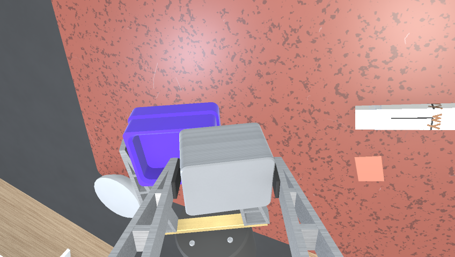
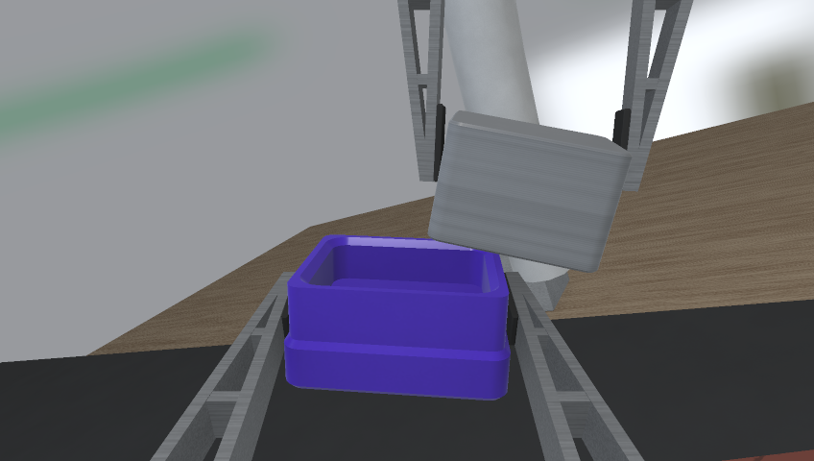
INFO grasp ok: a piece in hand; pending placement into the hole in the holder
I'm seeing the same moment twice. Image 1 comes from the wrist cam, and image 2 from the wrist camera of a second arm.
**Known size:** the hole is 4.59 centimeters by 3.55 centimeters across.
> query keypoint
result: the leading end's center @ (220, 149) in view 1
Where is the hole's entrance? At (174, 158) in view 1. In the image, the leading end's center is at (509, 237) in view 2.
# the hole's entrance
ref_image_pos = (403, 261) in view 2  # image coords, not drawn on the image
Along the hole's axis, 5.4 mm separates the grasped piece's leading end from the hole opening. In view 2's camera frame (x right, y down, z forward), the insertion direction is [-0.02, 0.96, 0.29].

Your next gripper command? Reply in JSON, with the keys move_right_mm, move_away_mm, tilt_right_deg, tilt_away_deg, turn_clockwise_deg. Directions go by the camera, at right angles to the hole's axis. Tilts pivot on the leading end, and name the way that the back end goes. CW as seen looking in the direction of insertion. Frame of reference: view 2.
{"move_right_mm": -29.0, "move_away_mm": -9.8, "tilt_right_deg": -9, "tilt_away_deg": 1, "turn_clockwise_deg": -4}
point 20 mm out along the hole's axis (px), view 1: (169, 182)
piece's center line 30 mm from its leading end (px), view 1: (228, 187)
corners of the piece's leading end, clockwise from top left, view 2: (440, 207), (576, 235), (596, 274), (428, 239)
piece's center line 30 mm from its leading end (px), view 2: (534, 132)
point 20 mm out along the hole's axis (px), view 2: (404, 189)
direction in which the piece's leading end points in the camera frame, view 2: [-0.16, 0.93, 0.32]
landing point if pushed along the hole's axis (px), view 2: (507, 254)
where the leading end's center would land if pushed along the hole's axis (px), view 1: (220, 143)
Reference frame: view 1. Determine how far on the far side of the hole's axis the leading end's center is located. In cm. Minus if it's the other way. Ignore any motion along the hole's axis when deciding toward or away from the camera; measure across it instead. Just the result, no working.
-1.59
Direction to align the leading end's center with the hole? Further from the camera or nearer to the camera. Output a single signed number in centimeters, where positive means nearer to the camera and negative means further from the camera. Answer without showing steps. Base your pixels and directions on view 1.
-1.59
